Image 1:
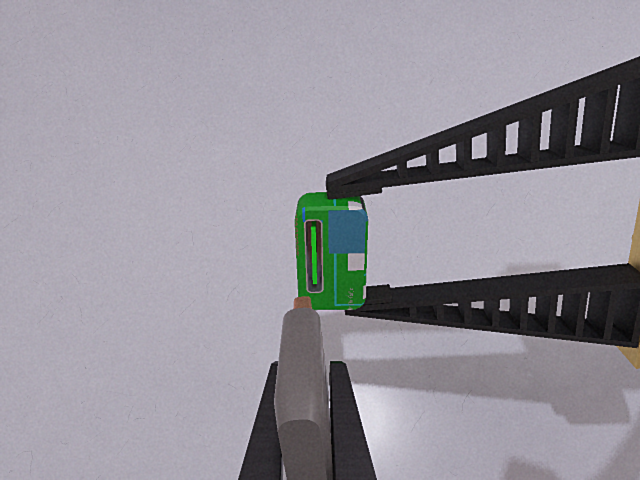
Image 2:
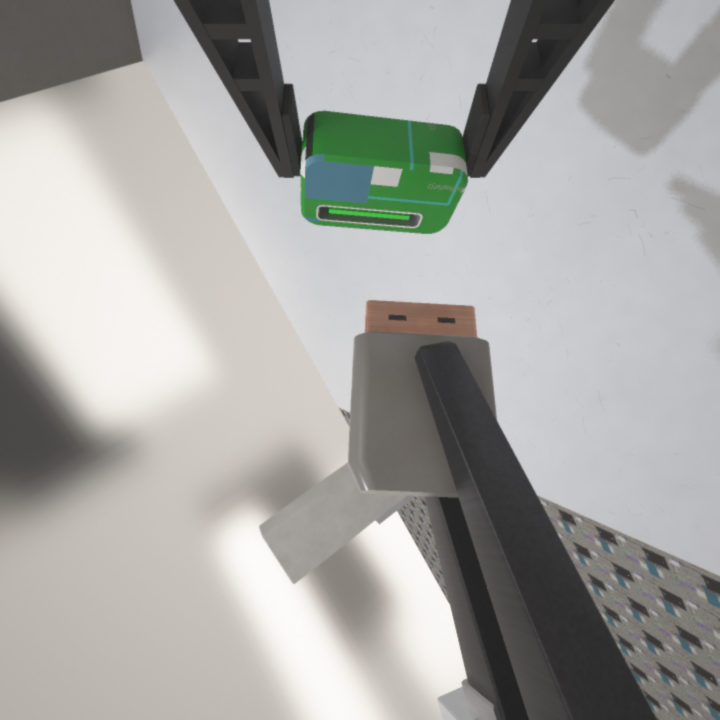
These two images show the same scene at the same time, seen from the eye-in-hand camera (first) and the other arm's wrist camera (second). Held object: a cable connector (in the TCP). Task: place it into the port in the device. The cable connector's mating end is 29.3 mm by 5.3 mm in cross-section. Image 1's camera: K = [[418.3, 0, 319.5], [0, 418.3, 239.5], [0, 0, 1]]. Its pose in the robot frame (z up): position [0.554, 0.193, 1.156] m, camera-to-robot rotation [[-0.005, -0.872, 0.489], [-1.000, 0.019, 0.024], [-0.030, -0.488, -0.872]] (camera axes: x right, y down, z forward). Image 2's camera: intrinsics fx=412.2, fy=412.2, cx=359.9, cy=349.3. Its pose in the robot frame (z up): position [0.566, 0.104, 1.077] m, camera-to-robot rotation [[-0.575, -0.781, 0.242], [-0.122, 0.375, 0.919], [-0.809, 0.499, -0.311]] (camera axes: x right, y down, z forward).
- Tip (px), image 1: (307, 335)
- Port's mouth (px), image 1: (314, 257)
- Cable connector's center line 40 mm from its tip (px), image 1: (305, 437)
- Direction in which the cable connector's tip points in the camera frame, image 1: [-0.02, -0.39, 0.92]
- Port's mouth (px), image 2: (369, 216)
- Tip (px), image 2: (419, 307)
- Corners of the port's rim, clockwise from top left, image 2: (318, 205), (421, 214), (416, 227), (317, 218)
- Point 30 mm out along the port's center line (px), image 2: (371, 309)
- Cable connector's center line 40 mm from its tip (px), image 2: (423, 456)
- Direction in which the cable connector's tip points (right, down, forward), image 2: [0.04, -0.91, 0.41]
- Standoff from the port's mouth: 28 mm
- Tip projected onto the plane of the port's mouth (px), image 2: (414, 224)
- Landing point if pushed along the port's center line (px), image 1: (310, 289)
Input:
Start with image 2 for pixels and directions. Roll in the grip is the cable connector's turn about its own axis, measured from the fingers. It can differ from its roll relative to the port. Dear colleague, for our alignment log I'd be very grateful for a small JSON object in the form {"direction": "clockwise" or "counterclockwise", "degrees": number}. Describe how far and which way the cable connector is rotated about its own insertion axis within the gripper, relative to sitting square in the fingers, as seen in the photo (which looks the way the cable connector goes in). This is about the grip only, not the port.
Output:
{"direction": "counterclockwise", "degrees": 7}
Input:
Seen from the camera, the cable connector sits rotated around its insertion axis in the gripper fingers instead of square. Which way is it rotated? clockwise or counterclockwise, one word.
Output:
counterclockwise
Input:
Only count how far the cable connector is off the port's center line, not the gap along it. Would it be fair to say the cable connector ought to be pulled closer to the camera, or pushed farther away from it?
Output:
pulled
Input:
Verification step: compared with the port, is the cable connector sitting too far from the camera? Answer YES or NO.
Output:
YES
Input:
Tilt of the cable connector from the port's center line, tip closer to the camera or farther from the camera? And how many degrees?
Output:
Farther, 2°
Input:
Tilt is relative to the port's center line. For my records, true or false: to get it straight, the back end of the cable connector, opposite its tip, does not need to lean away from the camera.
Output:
False
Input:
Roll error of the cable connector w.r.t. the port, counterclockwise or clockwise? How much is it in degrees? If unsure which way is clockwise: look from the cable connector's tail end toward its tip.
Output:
Counterclockwise, 5°
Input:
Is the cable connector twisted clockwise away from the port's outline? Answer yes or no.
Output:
No
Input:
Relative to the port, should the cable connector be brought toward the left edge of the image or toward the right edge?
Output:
It should be brought toward the left edge.
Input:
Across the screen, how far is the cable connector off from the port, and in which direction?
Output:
13 mm to the right
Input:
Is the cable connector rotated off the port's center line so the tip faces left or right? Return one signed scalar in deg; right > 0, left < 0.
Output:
2
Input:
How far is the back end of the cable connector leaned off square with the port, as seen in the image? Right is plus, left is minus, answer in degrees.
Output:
-2°
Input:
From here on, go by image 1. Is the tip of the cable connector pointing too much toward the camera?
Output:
No
